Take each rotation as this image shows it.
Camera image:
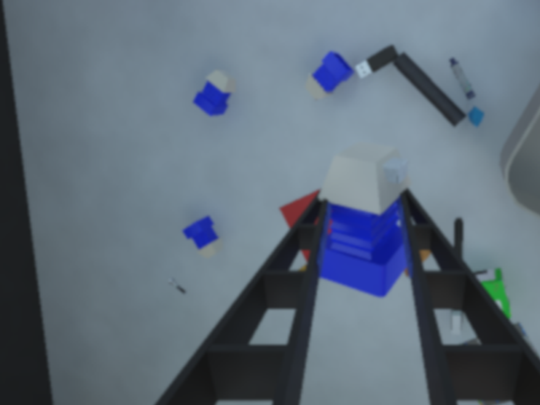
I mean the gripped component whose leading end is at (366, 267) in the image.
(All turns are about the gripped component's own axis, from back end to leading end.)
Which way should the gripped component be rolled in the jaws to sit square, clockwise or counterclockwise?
counterclockwise
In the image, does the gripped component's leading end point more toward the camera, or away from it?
away
